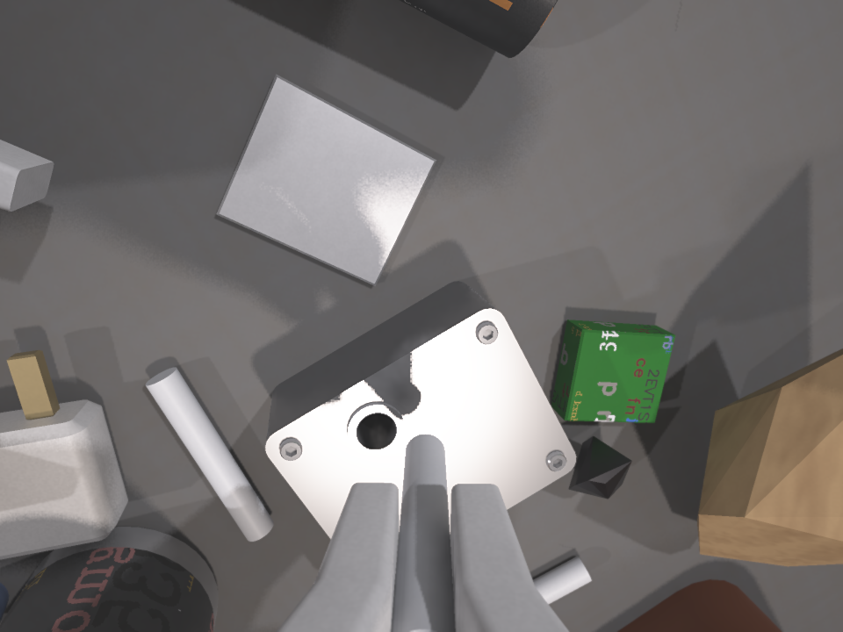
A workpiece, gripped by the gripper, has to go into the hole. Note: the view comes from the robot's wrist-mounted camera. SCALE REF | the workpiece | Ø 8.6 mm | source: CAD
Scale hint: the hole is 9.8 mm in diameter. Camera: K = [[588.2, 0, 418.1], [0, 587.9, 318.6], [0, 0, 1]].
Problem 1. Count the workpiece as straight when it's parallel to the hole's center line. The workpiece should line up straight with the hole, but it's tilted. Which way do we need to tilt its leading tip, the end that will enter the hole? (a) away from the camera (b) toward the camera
b
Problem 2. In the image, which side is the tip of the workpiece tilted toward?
Right
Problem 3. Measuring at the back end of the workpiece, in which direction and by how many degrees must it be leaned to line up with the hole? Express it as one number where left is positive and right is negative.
-11°
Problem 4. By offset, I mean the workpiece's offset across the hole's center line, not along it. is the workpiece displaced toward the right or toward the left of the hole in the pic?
toward the right
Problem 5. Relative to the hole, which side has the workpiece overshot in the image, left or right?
Right
